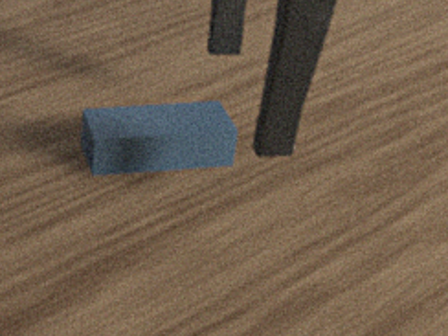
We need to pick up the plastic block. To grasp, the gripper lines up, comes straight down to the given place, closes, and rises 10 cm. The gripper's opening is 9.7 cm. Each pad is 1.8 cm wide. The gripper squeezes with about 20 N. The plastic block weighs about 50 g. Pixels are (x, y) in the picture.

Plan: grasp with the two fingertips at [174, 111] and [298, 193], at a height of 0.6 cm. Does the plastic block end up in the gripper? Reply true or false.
false
